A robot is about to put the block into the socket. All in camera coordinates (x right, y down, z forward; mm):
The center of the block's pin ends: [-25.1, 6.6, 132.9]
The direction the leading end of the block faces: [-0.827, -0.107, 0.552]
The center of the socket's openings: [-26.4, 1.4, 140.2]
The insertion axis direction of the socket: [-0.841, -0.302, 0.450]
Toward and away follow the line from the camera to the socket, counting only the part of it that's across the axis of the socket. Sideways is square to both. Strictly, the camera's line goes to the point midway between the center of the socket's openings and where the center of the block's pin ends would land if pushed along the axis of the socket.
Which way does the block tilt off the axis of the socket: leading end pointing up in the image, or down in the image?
Down
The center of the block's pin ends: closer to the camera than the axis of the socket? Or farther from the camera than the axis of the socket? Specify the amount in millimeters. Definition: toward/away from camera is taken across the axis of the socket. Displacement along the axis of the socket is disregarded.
Closer, 4.7 mm
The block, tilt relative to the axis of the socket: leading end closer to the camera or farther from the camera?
Farther
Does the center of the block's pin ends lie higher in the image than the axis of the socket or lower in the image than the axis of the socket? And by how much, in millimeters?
Lower, 5.0 mm
